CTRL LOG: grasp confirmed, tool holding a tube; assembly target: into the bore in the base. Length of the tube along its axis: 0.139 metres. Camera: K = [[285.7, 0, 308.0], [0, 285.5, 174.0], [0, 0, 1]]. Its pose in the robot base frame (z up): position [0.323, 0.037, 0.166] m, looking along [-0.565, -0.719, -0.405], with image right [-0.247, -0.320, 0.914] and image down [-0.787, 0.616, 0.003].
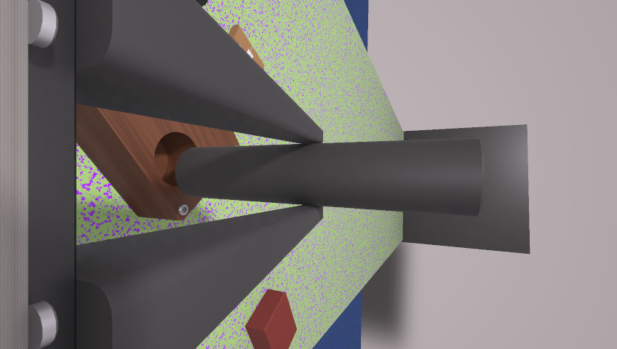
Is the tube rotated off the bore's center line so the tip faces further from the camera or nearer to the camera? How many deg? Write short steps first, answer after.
If it were straight, the tube would be seen about 45° from end-on
It's seen about 43° from end-on
Its back end leans 45 - 43 = 2° nearer to the camera, so its tip points further from the camera
Answer: further, 2°
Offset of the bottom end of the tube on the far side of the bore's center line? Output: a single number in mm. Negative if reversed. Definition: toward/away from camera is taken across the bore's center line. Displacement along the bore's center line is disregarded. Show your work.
Tip at (196, 172), bore at (178, 159)
Gap along the axis ≈ 7.9 mm
Pushed straight in, it lands at (186, 172)
Its miss has a component of 7.0 px further from the camera
Scale that way ≈ 1.41 px/mm
Offset = 7.0 / 1.41 = 5.0 mm
Answer: 5.0
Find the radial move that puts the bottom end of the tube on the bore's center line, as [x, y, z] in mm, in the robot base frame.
[9.0, -0.4, 0.0]
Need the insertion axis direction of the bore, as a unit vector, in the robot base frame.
[0.00, 0.00, -1.00]
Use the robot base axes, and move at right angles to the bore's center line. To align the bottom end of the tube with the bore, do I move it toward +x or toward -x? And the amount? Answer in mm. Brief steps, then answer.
Move toward the bottom of the picture ≈ -7.5 mm, along [-0.81, 0.59, 0.00]
Move further from the camera ≈ -4.9 mm, along [-0.59, -0.81, 0.00]
x: -7.5 × -0.81 + -4.9 × -0.59 = 9.0 mm
Answer: +x, 9.0 mm
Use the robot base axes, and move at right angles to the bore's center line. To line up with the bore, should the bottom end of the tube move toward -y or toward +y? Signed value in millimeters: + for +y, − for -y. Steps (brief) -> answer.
Move toward the bottom of the picture ≈ -7.5 mm, along [-0.81, 0.59, 0.00]
Move further from the camera ≈ -4.9 mm, along [-0.59, -0.81, 0.00]
y: -7.5 × 0.59 + -4.9 × -0.81 = -0.5 mm
Answer: -0.5
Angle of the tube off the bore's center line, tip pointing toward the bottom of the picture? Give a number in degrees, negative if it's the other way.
-1
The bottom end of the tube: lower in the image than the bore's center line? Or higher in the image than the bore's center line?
lower
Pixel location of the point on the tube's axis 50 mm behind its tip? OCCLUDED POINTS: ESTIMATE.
(270, 173)
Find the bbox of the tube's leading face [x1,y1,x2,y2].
[175, 147, 214, 197]
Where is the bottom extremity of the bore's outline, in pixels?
(179, 186)
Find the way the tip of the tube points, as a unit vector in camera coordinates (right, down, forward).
[-0.90, -0.02, 0.43]
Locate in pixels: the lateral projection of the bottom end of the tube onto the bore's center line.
(189, 159)
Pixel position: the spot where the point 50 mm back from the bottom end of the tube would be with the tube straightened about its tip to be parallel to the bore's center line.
(272, 172)
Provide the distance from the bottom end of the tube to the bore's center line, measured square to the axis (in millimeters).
9.0 mm
